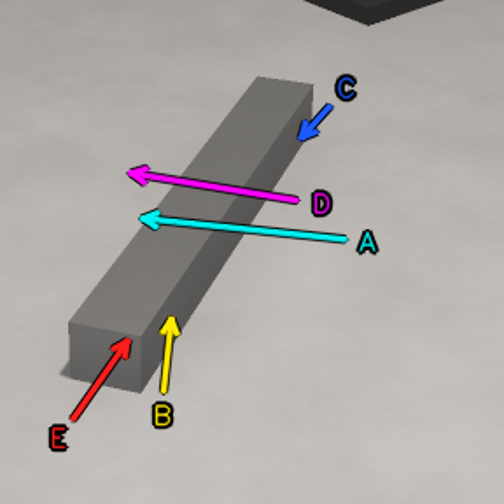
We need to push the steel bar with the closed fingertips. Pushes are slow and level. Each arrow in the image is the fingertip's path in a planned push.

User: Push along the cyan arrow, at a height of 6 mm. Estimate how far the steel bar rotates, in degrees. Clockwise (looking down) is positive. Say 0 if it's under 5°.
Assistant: -17
